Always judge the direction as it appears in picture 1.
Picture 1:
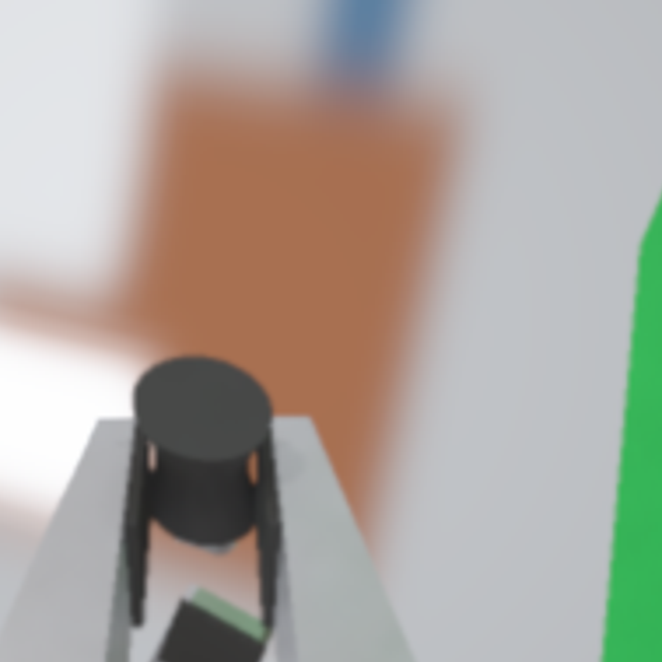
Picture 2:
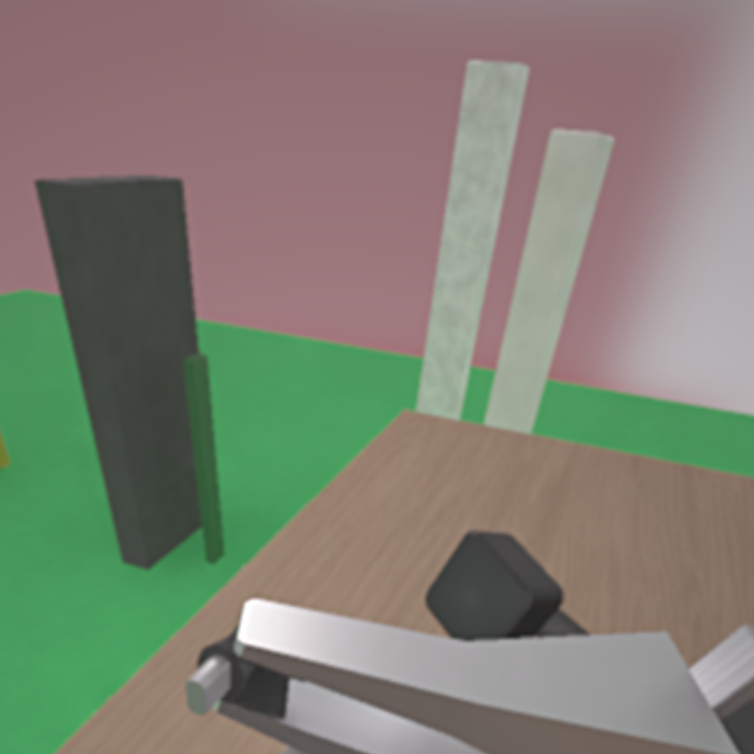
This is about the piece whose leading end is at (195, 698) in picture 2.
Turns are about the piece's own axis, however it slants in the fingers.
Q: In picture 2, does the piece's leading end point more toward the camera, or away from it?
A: toward

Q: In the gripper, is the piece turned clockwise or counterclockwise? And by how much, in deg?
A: clockwise, 19.8°

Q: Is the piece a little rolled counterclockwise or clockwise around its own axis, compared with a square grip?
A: clockwise
